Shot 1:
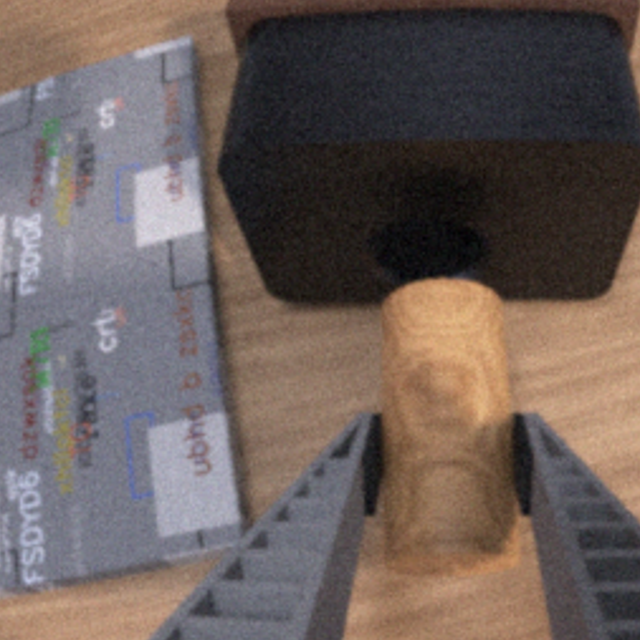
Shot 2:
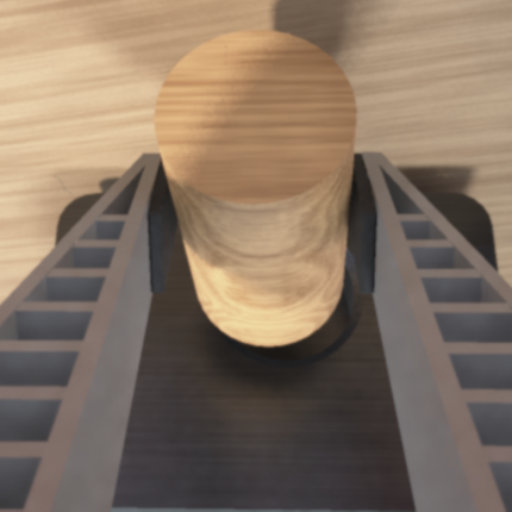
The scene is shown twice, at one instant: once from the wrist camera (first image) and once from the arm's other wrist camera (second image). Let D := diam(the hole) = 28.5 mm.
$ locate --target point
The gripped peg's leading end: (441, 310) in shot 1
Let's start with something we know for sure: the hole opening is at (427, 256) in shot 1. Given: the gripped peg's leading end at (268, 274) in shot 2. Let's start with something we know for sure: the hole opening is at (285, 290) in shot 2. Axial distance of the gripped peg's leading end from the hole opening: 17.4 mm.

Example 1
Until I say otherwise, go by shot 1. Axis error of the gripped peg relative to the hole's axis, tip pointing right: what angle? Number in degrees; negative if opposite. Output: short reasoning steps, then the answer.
Tip at (441, 310)
50 mm back along its center line: (450, 520)
If it were straight, that would be at (441, 520)
The difference has a component of 8.6 px right
At about 4.79 px/mm, that's 8.6 / 4.79 = 1.8 mm
Its rear end leans asin(1.8 / 50) = 2° that way, so its tip points left
=> -2
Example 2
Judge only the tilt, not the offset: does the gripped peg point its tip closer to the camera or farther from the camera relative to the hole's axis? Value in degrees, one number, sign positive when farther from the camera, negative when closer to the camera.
0
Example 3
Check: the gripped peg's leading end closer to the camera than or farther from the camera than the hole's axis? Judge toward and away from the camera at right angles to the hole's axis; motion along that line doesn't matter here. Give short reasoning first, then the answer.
Shot 1: tip at (441, 310), hole at (427, 256)
Shot 2: tip at (268, 274), hole at (285, 290)
Let g be the gap along the axis, d the offset away from shot 1's camera, and s the offset to the right in shot 1
s ≈ 3.5 mm
In shot 1 it looks 12.7 mm out along the axis: 0.84 g + 0.55 d - 0.01 s = 12.7
In shot 2 it looks 2.9 mm out along the axis: 0.36 g + 0.93 d - 0.04 s = 2.9
Solving: g = 17.4 mm, d = -3.5 mm
=> closer
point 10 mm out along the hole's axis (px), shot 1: (426, 290)
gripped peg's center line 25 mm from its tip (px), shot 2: (263, 218)
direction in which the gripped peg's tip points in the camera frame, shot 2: [0.08, 0.48, 0.87]
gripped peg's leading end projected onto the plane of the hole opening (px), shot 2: (268, 306)
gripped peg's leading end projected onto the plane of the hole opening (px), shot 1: (441, 248)
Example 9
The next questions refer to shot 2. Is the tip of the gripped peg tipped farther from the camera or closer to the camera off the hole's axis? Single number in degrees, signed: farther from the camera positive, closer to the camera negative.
0
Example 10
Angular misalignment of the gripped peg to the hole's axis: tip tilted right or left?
right
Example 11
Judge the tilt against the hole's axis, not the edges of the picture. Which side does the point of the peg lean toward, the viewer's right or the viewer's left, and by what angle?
The viewer's right, 2°
